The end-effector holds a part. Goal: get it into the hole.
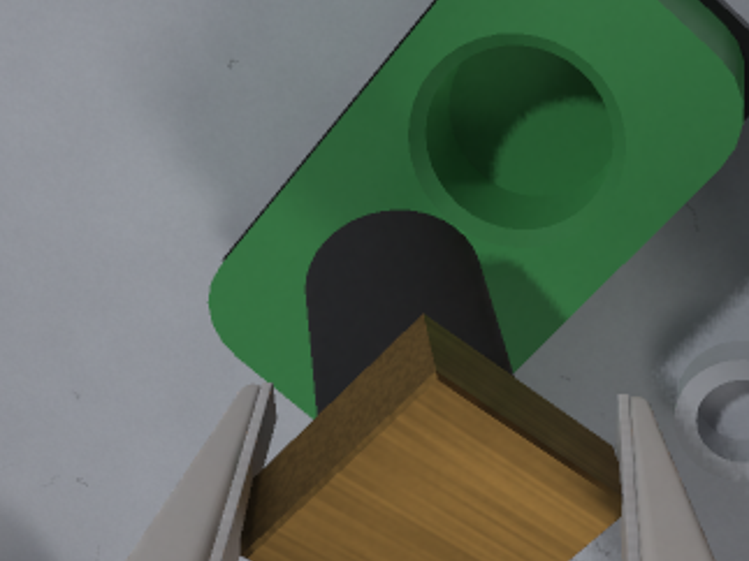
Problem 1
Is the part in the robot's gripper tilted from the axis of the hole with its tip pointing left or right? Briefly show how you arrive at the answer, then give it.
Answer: Tip at [394, 287]
30 mm back along its center line: [422, 427]
If it were straight, that would be at [326, 387]
The difference has a component of 87.8 px right
At about 8.55 px/mm, that's 87.8 / 8.55 = 10.3 mm
Its rear end leans asin(10.3 / 30) = 20° that way, so its tip points left
=> left

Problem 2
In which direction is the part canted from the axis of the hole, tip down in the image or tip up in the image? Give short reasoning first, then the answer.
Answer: Tip at [394, 287]
30 mm back along its center line: [422, 427]
If it were straight, that would be at [326, 387]
The difference has a component of 43.1 px down in the image
At about 7.8 px/mm, that's 43.1 / 7.8 = 5.5 mm
Its rear end leans asin(5.5 / 30) = 11° that way, so its tip points up in the image
=> up

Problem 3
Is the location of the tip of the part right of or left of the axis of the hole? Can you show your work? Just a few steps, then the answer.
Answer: Tip at [394, 287], hole at [515, 144]
Gap along the axis ≈ 15.6 mm
Pushed straight in, it lands at [422, 246]
Its miss has a component of 96.0 px left
Scale that way ≈ 6.95 px/mm
Offset = 96.0 / 6.95 = 13.8 mm
=> left

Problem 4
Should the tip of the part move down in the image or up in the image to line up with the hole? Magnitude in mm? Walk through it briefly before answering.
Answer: Tip at [394, 287], hole at [515, 144]
Gap along the axis ≈ 15.6 mm
Pushed straight in, it lands at [422, 246]
Its miss has a component of 106.8 px down in the image
Scale that way ≈ 6.75 px/mm
Offset = 106.8 / 6.75 = 15.8 mm
=> 15.8 mm up
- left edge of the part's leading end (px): [306, 298]
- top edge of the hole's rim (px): [515, 48]
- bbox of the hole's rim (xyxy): [422, 48, 611, 233]
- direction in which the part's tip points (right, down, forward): [-0.20, -0.56, 0.80]
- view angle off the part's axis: 33 degrees
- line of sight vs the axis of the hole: 19 degrees
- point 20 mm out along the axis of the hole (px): [488, 189]
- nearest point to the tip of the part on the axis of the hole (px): [494, 178]
